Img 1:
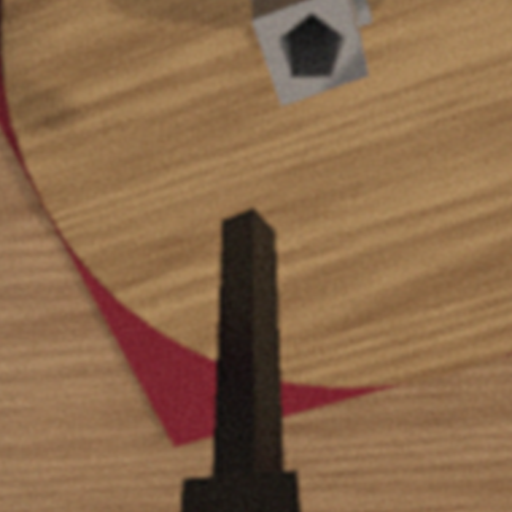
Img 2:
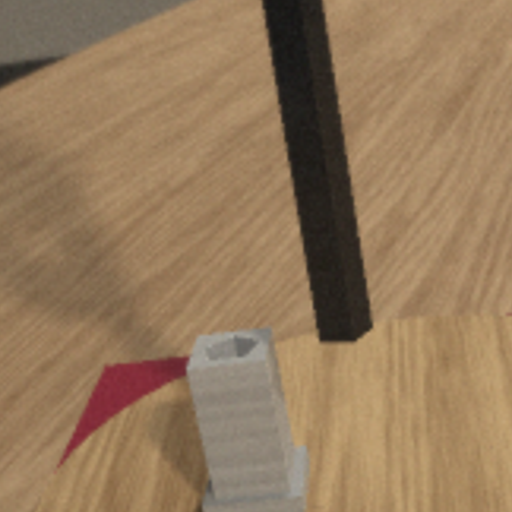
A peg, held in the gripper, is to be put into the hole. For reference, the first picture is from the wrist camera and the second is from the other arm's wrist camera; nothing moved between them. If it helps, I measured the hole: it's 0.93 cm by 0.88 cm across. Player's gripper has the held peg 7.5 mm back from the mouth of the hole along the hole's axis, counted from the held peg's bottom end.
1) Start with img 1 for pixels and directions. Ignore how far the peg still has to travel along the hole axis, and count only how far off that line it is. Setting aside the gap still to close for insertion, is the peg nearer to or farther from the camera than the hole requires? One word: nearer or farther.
farther
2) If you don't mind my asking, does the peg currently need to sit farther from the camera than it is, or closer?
closer
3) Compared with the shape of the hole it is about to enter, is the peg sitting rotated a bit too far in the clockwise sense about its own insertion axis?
Yes
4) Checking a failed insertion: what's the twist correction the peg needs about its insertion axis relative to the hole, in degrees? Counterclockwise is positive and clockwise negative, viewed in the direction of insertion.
14.0°
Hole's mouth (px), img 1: [311, 48]
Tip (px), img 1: [247, 233]
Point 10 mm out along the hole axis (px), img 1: [314, 77]
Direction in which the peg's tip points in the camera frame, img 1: [-0.01, -0.70, 0.72]
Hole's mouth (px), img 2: [229, 347]
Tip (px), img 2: [343, 332]
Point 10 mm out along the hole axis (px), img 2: [218, 291]
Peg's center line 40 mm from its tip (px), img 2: [299, 64]
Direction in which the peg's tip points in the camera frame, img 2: [0.15, 0.94, 0.31]
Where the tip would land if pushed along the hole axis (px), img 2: [350, 378]
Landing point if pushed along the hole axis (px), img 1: [247, 209]
